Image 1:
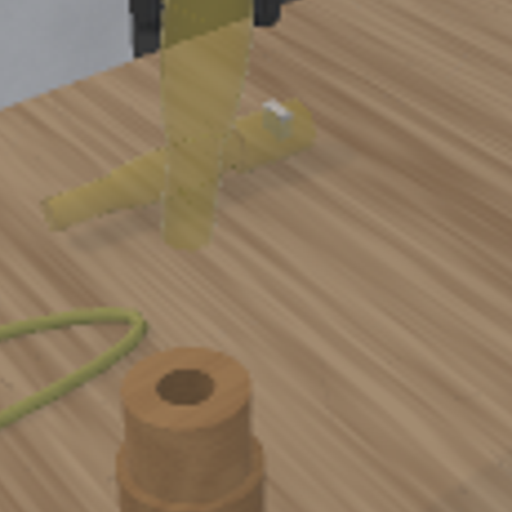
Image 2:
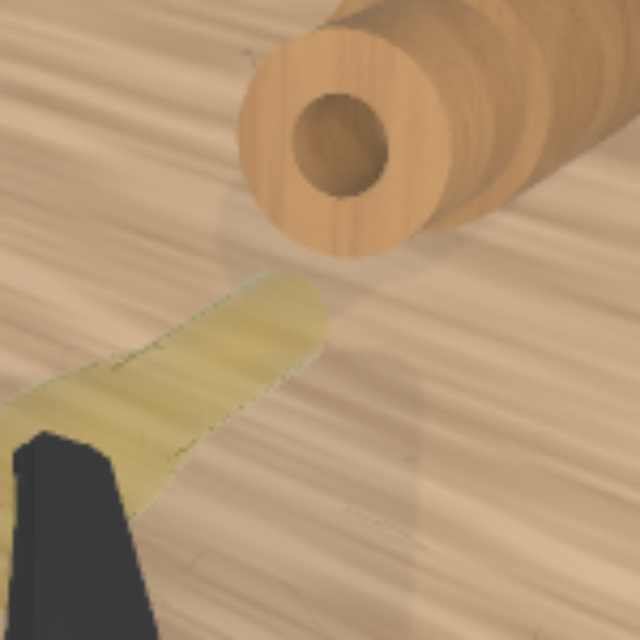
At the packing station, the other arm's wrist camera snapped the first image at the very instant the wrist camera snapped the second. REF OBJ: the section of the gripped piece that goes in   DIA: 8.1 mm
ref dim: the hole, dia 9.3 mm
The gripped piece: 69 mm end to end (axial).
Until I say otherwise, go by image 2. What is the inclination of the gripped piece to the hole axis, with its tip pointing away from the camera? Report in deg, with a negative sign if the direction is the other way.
-7
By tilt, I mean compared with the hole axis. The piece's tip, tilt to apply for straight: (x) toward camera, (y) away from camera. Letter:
y
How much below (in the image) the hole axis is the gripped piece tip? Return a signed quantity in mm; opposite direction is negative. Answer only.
10.2
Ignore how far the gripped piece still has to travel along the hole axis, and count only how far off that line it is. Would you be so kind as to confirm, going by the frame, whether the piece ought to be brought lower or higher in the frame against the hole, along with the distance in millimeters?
Higher, 10.2 mm
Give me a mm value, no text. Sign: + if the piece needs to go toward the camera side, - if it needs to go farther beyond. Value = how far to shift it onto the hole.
-1.5
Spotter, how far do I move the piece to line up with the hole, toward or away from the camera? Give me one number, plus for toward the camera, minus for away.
-1.5 mm
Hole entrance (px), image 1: (185, 386)
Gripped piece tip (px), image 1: (186, 236)
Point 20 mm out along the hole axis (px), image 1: (180, 283)
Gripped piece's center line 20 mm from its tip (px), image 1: (198, 119)
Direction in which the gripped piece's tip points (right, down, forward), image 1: [0.03, 0.74, 0.67]
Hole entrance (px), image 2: (339, 146)
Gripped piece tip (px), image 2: (286, 316)
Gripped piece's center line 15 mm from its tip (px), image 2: (172, 393)
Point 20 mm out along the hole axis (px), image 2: (219, 207)
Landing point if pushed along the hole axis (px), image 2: (409, 239)
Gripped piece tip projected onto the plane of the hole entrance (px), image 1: (191, 346)
